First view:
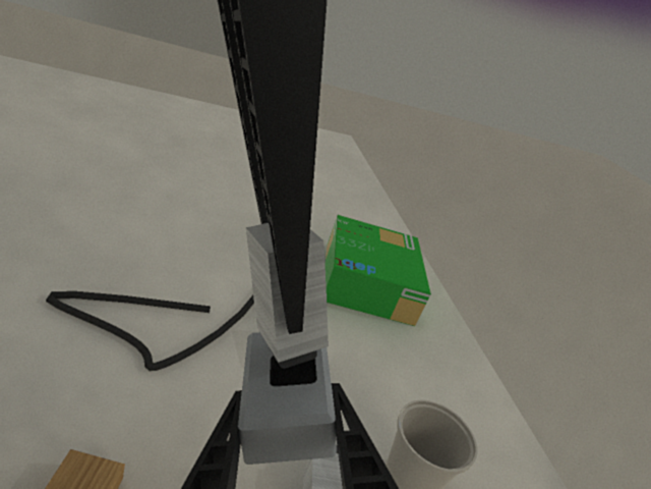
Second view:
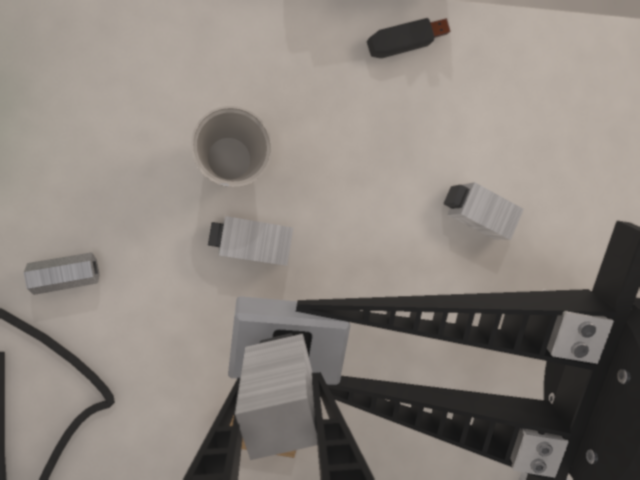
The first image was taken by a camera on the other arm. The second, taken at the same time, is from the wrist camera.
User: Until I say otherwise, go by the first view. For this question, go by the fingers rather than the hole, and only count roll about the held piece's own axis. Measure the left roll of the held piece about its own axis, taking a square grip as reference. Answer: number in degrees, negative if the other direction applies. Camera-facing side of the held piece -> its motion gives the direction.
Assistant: -10.4

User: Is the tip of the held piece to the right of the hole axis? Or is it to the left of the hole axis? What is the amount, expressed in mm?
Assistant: Right, 0.4 mm

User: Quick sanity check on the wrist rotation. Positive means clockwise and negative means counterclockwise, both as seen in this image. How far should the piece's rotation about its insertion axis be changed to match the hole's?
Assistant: 20.9°

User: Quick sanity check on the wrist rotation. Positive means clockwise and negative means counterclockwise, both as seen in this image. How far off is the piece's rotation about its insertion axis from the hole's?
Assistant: -20.9°

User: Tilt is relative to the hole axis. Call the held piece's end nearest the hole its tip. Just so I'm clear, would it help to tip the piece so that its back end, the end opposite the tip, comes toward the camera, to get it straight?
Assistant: Yes

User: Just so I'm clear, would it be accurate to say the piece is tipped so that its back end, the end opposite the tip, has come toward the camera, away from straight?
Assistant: No

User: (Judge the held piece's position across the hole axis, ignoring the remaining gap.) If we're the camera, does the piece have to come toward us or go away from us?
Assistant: toward us

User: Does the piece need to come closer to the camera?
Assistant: Yes.

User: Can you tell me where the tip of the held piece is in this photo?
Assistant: [292, 352]

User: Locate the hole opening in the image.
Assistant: [293, 368]

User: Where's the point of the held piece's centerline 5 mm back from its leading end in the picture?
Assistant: [291, 340]

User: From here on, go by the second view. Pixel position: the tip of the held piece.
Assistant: [279, 350]

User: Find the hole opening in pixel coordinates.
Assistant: [290, 348]

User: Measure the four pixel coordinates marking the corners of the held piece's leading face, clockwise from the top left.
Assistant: [259, 340], [291, 333], [299, 360], [267, 367]

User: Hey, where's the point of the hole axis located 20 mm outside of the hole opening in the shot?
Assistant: [294, 379]

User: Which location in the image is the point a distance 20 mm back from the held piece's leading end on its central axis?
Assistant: [279, 383]

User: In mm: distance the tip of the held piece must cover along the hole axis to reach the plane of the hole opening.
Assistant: 2.8 mm

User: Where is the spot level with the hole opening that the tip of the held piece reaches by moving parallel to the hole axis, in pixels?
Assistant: [279, 346]

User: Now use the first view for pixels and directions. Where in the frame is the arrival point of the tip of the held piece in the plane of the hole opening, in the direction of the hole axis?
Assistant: [293, 359]
